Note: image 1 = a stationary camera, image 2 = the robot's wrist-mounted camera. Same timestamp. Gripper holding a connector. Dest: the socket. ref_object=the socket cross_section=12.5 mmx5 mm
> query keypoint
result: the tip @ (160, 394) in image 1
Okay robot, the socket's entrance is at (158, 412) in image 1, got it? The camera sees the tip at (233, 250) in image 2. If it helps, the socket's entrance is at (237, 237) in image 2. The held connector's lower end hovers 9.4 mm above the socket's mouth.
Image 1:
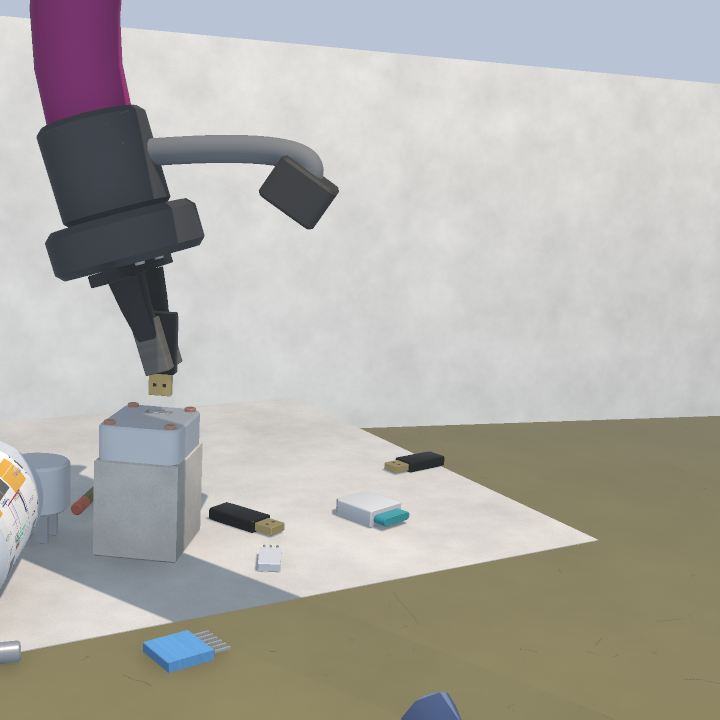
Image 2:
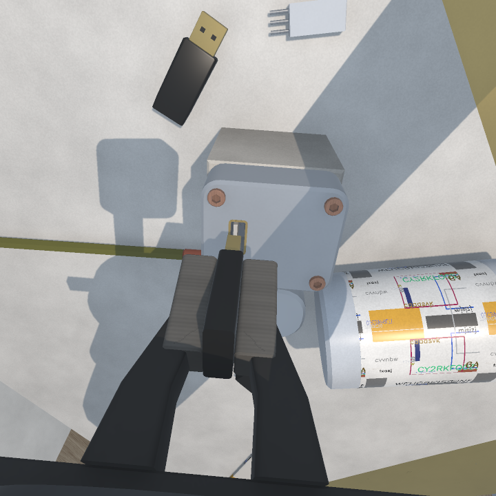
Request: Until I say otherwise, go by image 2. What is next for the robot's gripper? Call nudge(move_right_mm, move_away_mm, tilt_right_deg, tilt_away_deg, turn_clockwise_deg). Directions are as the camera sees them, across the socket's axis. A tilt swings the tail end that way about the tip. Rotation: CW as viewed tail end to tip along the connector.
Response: nudge(0.6, 0.4, 0, 0, 0)
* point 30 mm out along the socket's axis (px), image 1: (160, 357)
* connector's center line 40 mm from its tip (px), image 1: (162, 320)
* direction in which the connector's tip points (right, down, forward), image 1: [-0.06, 0.98, 0.19]
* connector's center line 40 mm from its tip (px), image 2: (220, 340)
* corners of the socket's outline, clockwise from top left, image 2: (230, 221), (245, 222), (243, 253), (229, 252)
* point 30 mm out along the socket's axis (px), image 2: (229, 290)
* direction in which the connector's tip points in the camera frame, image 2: [0.06, -0.54, 0.84]
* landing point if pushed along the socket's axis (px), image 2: (235, 236)
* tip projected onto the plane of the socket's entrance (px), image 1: (160, 411)
